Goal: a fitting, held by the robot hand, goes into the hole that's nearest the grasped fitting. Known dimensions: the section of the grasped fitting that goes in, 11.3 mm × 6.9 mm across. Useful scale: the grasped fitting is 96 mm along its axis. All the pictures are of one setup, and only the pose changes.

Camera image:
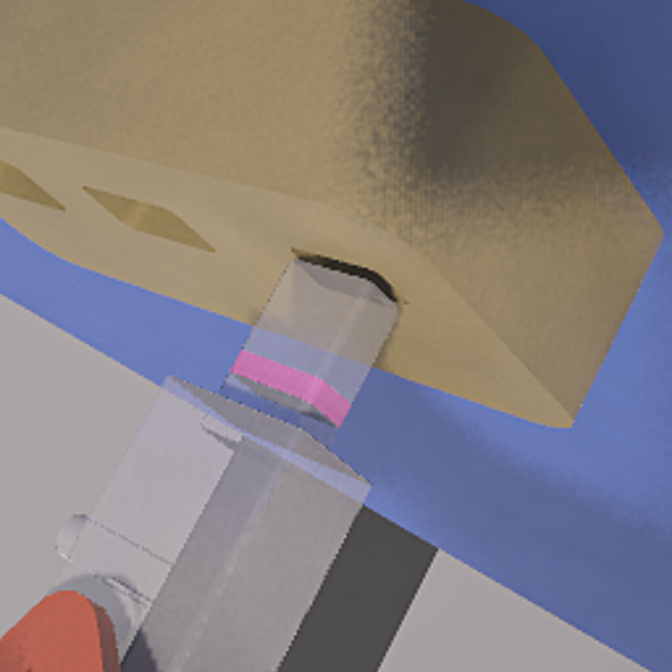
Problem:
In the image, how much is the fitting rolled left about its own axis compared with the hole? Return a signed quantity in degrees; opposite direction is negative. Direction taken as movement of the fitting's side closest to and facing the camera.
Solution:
0
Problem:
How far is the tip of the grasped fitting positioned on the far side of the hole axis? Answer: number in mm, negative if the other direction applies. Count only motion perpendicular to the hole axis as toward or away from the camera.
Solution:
0
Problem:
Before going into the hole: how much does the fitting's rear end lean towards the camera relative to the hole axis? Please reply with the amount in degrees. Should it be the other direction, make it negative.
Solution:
0
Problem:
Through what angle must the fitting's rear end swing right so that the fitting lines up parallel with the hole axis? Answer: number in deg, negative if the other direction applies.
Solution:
0
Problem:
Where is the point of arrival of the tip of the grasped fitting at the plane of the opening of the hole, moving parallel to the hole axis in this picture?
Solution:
[348, 276]
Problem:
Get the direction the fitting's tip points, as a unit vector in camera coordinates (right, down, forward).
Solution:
[0.50, -0.85, 0.19]

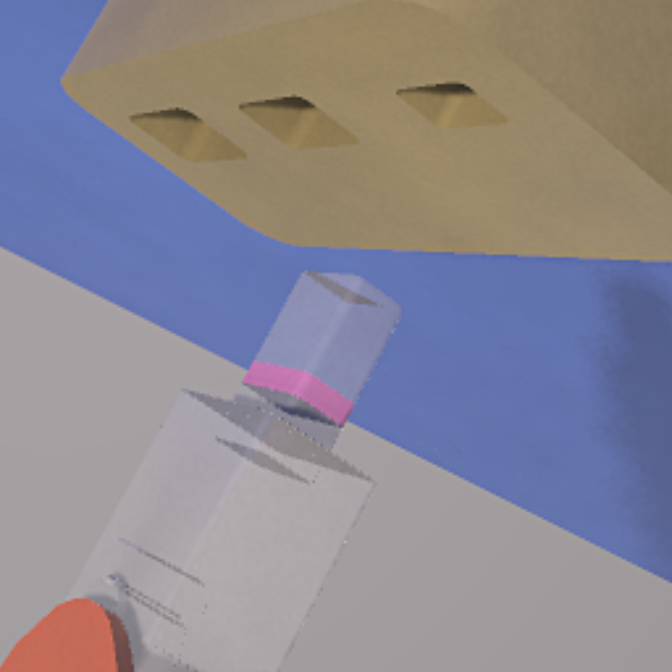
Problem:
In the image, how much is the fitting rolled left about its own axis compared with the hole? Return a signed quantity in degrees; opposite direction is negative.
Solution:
0
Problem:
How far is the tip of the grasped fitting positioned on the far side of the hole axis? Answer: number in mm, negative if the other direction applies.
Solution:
0
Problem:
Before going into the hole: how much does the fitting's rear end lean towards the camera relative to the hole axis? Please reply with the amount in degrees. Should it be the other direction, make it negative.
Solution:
0
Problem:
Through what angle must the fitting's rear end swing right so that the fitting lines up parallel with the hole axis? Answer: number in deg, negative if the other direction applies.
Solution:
0
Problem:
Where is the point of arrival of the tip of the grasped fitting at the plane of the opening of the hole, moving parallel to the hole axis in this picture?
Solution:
[450, 106]
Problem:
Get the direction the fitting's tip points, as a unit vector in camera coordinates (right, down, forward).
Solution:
[0.50, -0.85, 0.19]

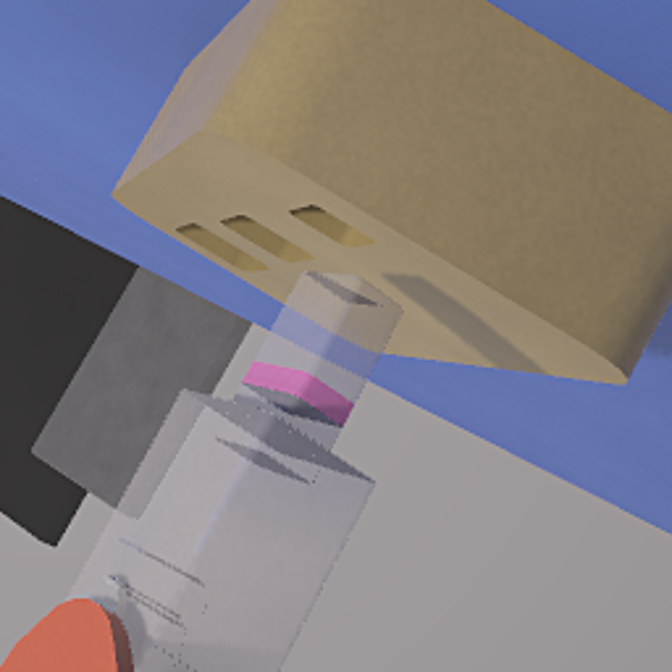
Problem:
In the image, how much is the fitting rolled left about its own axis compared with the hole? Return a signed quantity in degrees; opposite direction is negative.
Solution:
-17
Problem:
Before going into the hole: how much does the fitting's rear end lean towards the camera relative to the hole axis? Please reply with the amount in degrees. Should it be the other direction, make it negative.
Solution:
6
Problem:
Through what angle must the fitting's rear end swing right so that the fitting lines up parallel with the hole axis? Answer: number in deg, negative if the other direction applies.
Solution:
-1
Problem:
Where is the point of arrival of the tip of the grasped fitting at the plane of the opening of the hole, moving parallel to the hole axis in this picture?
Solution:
[374, 251]
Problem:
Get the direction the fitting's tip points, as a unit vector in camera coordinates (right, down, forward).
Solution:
[0.50, -0.85, 0.19]

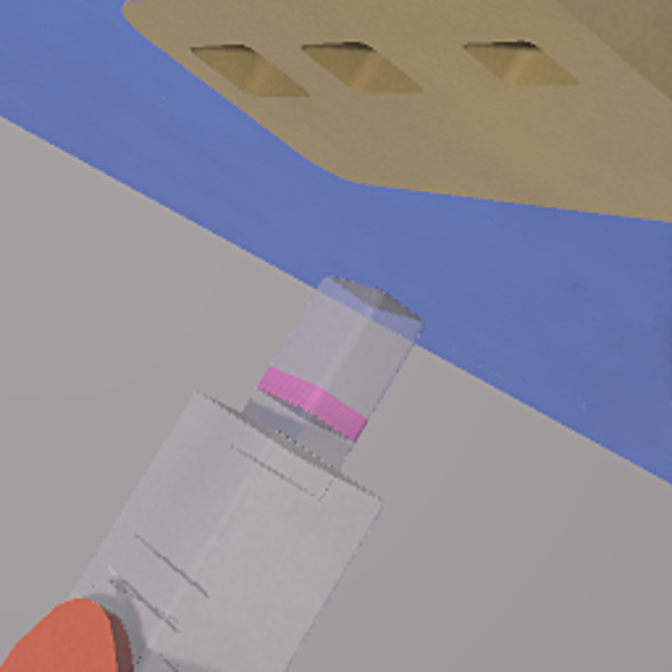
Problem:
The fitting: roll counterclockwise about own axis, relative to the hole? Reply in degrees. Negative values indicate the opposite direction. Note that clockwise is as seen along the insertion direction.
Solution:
0
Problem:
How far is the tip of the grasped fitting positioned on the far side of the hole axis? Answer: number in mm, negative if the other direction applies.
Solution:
0
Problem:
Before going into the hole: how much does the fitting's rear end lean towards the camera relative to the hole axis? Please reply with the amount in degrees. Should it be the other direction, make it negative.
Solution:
0
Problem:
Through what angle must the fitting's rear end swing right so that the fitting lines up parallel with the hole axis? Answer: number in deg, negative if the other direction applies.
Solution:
0
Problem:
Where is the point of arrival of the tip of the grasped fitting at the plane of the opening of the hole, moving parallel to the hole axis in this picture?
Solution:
[516, 63]
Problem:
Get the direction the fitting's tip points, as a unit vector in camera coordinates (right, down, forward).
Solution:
[0.53, -0.84, 0.09]

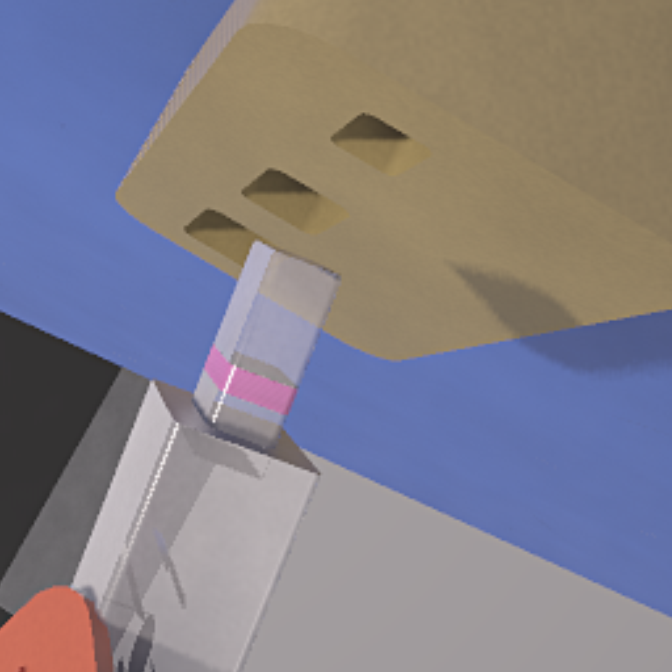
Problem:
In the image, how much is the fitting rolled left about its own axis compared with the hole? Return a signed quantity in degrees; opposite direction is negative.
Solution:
-3
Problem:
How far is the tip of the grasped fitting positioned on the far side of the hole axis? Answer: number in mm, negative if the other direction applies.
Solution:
0
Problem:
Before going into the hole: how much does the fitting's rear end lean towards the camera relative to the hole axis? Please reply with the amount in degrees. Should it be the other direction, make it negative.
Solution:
-17
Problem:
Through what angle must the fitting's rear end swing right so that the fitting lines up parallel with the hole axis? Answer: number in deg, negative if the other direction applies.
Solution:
-7
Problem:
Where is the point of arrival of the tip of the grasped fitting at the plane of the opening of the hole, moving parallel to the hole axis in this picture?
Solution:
[363, 136]
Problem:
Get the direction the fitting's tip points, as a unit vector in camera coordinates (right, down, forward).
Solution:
[0.35, -0.93, -0.08]

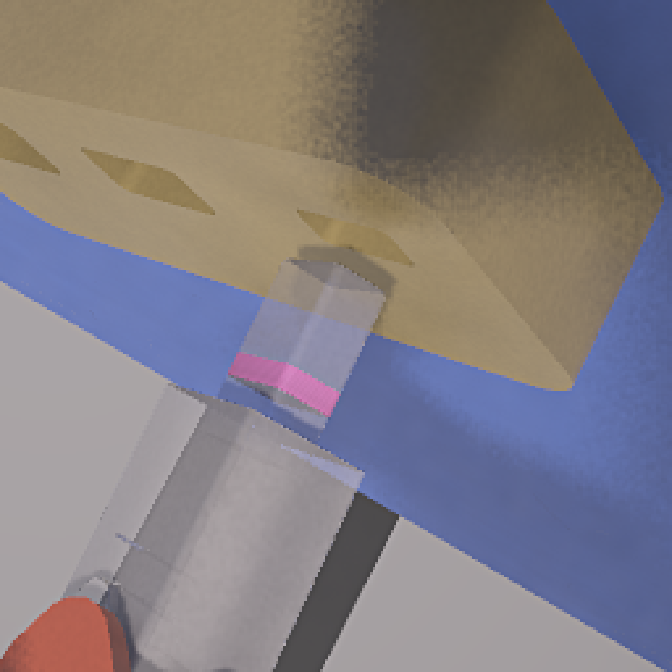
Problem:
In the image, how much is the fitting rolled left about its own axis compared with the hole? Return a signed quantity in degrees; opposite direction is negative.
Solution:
22
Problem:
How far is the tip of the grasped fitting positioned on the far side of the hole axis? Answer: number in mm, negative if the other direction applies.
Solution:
0
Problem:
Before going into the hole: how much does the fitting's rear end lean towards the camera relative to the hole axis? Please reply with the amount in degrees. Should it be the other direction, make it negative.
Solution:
-3
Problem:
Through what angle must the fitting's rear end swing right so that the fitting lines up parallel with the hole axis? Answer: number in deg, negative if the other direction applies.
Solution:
-2
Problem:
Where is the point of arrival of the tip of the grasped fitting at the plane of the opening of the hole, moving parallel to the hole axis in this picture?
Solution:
[355, 237]
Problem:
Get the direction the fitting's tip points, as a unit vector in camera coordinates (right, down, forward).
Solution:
[0.46, -0.88, 0.15]

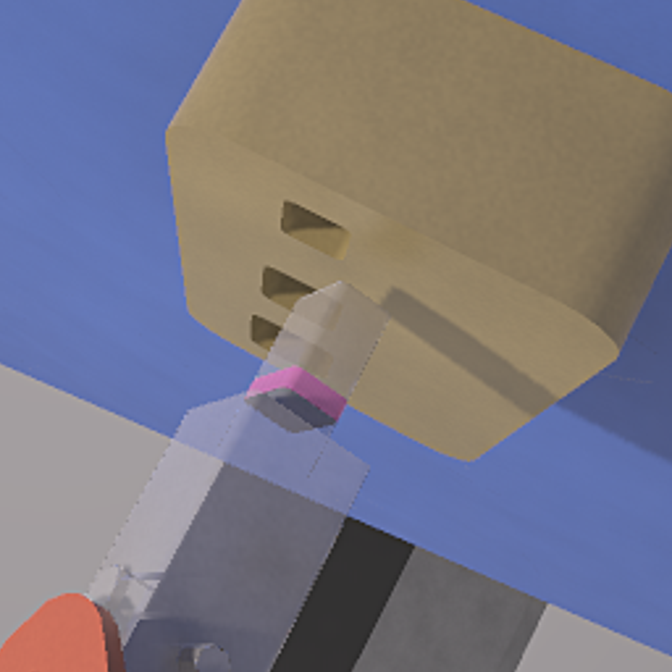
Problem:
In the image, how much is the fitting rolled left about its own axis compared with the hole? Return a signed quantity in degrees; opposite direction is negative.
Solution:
-21
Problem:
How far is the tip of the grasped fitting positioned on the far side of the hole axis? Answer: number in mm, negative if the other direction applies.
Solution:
7
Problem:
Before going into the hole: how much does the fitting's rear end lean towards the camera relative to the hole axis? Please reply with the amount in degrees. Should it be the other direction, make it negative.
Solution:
10
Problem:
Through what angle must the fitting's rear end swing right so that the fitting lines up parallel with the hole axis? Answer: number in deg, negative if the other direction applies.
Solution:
0
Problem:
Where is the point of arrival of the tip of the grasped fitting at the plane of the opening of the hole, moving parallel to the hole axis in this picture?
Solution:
[360, 275]
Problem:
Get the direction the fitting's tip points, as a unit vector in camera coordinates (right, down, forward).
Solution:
[0.50, -0.79, 0.36]

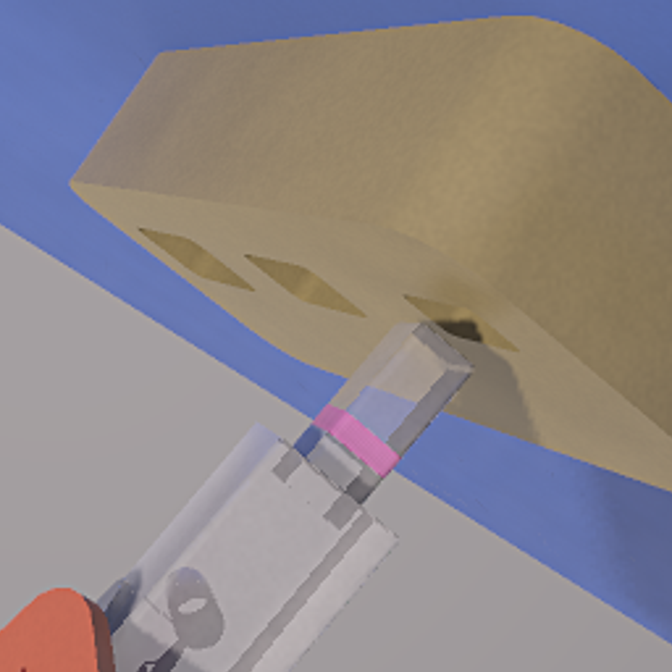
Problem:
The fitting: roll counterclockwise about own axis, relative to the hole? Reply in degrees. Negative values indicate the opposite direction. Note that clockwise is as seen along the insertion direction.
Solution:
21
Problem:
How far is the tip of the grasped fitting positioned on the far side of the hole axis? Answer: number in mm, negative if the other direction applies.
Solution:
1
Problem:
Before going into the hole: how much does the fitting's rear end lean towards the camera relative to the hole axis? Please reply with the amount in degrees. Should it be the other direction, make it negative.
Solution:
-4
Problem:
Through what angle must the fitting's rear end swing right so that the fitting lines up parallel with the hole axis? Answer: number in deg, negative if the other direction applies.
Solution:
7
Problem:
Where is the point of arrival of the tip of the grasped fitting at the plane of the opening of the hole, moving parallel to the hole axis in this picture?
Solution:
[450, 320]
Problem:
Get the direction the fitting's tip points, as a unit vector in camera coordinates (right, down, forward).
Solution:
[0.65, -0.76, 0.03]
